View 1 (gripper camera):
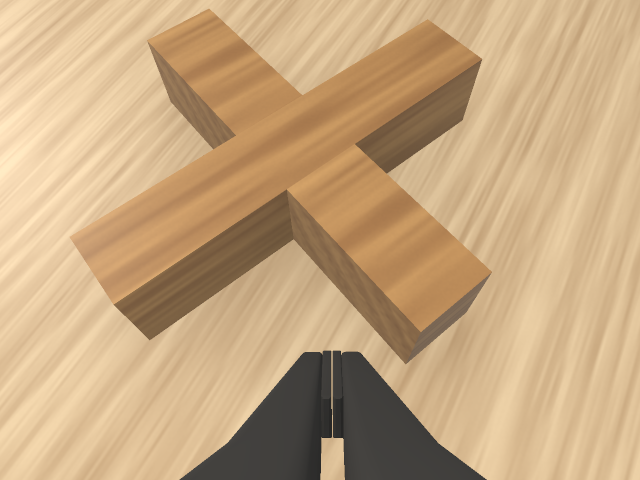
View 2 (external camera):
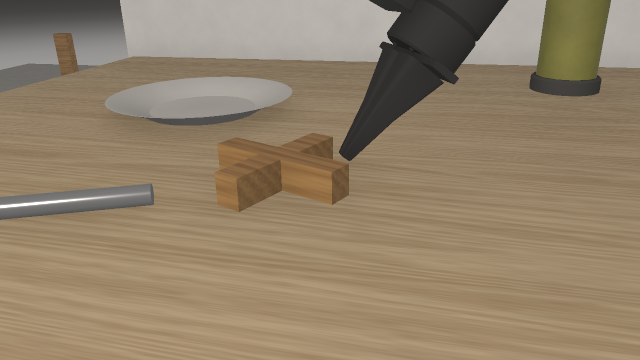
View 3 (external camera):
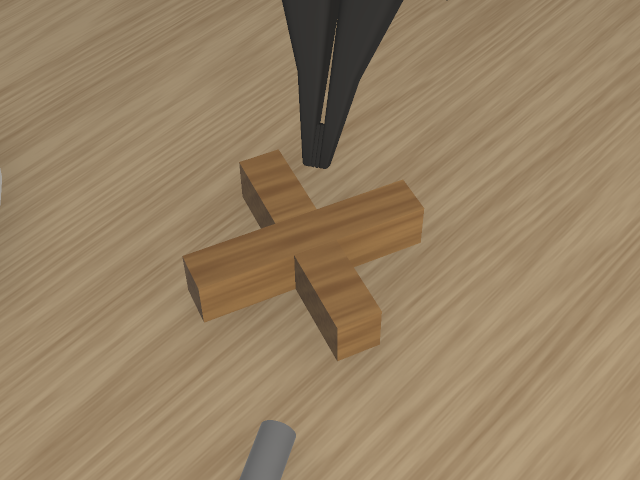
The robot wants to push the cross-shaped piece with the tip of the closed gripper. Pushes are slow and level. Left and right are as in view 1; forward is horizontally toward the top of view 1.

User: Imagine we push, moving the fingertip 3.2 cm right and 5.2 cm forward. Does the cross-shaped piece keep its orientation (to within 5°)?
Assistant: No.

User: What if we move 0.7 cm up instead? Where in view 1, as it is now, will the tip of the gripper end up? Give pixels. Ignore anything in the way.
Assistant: (331, 358)
